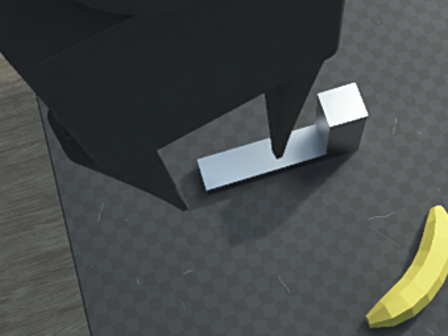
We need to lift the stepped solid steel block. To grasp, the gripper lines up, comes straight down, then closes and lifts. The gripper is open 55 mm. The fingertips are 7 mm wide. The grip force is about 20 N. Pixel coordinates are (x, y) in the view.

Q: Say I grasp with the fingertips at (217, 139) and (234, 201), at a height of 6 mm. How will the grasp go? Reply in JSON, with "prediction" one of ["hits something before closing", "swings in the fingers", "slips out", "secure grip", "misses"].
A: {"prediction": "swings in the fingers"}
